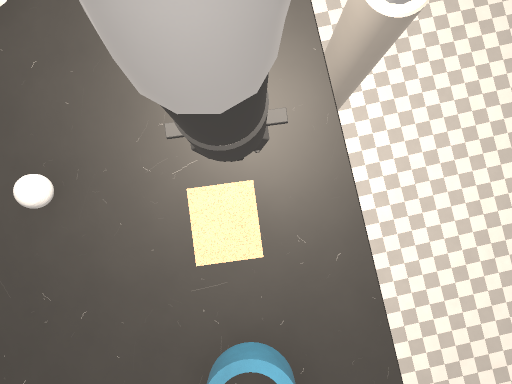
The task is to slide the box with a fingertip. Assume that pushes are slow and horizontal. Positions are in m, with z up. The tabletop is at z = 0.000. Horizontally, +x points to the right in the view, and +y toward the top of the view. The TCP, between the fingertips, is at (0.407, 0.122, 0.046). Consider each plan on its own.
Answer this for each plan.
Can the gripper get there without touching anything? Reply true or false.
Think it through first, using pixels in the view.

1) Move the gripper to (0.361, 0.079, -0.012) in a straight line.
Path of the gripper's tip: (235, 149) to (200, 191)
Height above the table: 0.046 m to -0.012 m
After 0.057 m, a finger hits the box at (200, 189).
Answer: false

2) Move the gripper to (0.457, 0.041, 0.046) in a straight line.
Path of the gripper's tip: (235, 149) to (281, 224)
Height above the table: 0.046 m to 0.046 m
After 0.028 m, a finger hits the box at (229, 183).
Answer: false
